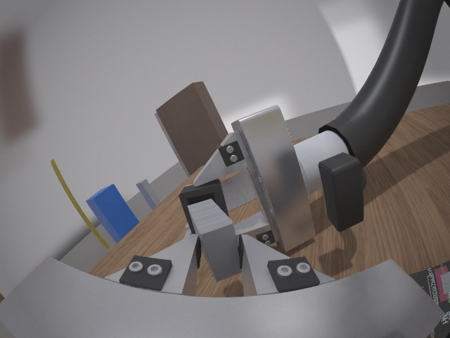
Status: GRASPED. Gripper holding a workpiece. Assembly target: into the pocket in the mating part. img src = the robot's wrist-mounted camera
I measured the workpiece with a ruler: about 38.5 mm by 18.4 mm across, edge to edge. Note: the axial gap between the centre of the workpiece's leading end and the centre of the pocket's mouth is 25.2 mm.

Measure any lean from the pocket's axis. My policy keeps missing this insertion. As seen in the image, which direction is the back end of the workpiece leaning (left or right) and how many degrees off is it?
Right, 18 degrees
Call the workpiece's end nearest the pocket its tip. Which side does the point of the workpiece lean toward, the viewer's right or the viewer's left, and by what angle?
The viewer's left, 18°
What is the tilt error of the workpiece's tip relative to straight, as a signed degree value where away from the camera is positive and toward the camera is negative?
+7°
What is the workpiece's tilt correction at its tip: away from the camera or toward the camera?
The tip needs 7° toward the camera.
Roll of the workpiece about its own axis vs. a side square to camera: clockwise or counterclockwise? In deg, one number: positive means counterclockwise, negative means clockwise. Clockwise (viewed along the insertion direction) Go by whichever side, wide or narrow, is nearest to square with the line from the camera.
-12
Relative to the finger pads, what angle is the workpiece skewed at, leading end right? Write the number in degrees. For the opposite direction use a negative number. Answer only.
-19
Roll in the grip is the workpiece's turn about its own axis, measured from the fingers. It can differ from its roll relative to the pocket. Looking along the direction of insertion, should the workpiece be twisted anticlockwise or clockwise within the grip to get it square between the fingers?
clockwise
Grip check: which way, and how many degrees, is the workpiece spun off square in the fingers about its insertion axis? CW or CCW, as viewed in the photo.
CCW 13°
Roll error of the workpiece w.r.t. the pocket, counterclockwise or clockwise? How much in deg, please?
Clockwise, 2°
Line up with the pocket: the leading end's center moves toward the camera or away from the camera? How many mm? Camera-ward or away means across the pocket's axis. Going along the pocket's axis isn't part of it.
Away, 8.4 mm
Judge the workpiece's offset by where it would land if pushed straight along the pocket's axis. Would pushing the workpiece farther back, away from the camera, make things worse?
No
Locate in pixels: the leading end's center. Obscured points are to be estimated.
(205, 224)
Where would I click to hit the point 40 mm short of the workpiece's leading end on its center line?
(222, 252)
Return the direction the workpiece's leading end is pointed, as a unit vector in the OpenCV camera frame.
[-0.32, -0.14, 0.94]
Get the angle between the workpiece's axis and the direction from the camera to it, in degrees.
29°
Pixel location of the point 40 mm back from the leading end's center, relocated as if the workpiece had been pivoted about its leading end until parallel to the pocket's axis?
(199, 258)
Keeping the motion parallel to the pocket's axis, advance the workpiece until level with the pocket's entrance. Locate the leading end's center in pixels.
(207, 210)
